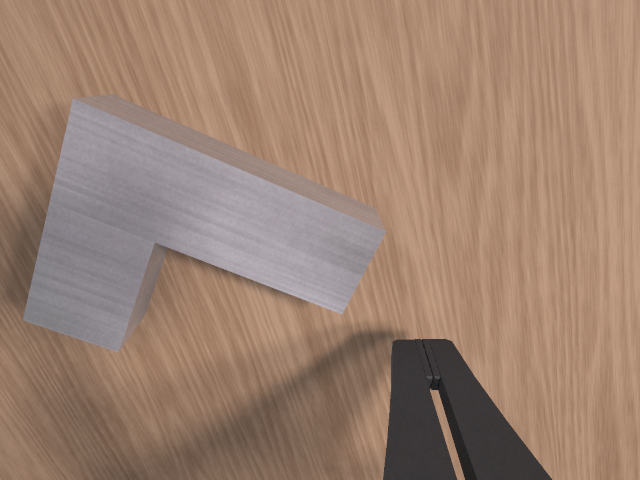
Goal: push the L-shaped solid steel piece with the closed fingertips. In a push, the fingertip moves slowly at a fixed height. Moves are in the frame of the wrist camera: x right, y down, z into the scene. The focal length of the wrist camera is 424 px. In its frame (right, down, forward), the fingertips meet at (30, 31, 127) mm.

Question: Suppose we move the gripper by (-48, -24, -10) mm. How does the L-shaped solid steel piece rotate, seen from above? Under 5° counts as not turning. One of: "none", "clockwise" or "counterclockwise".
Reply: none

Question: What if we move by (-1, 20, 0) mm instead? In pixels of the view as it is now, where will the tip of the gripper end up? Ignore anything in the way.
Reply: (416, 411)
